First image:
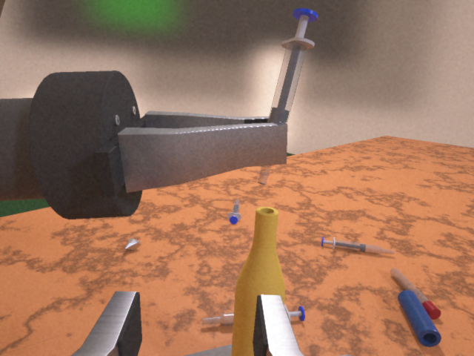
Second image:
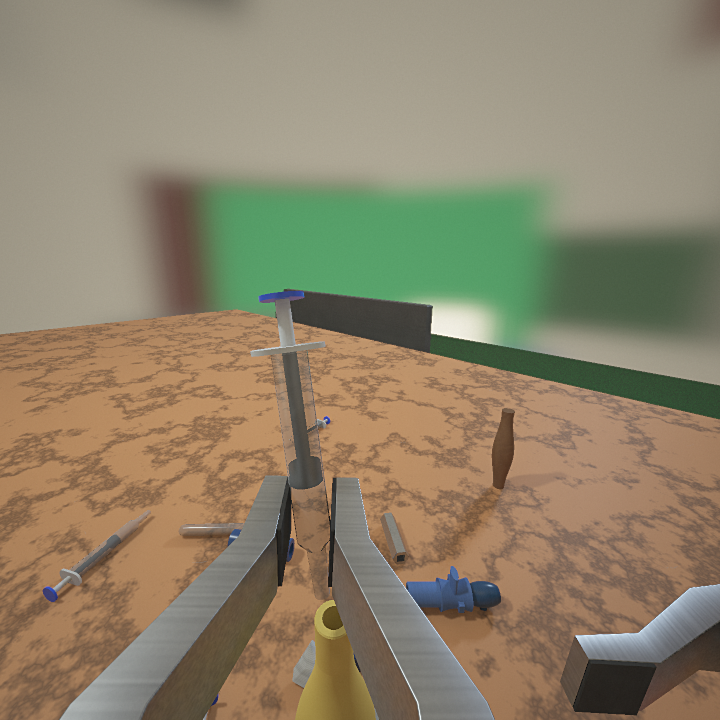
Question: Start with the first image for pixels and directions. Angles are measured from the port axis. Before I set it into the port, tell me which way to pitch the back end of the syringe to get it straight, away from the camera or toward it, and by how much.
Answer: Toward the camera by 9°
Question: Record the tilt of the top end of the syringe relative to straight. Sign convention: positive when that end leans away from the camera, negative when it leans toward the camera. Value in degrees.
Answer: 9°
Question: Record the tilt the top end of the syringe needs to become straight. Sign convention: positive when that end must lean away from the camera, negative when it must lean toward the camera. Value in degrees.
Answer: -9°
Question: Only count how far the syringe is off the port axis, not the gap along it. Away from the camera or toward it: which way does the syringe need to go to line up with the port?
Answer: toward
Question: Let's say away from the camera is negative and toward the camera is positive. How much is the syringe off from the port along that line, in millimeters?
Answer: -3 mm
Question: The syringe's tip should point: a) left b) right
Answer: b
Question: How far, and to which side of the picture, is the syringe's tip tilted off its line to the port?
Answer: 10° to the left
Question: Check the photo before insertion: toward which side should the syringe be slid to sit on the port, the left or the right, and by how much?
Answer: The right, 4 mm
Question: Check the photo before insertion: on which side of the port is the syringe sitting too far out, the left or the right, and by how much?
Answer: The left, 4 mm
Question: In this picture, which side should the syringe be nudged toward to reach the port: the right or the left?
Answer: It should be nudged toward the right.
